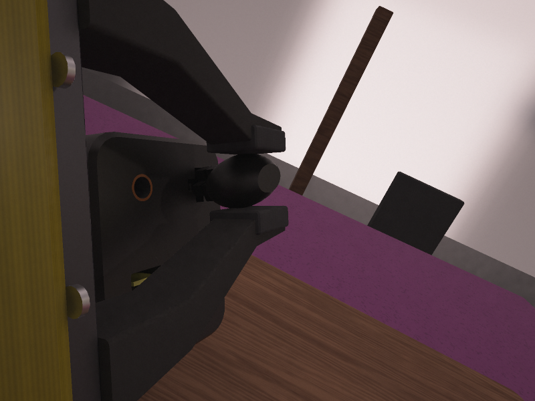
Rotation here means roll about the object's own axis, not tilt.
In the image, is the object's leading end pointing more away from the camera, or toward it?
Away

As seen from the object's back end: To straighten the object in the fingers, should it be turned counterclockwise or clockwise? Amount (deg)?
Clockwise, 22 deg
